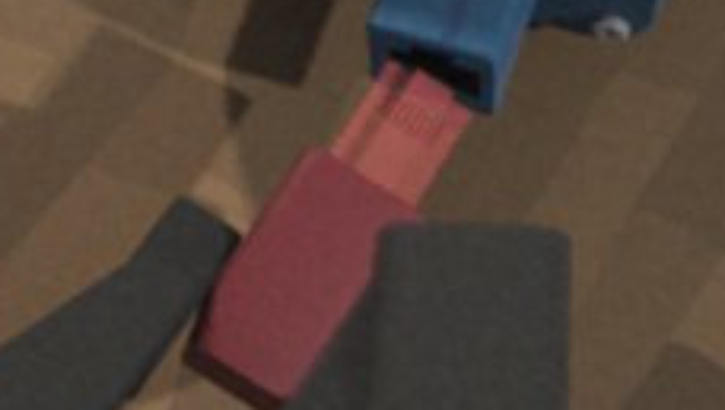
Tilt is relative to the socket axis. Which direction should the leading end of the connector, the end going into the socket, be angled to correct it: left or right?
left
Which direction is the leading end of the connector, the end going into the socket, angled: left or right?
right
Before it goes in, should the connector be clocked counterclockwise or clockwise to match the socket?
counterclockwise
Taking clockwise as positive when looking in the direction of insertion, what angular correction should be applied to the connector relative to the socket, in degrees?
-16°
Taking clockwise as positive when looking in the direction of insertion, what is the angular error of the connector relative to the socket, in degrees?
16°
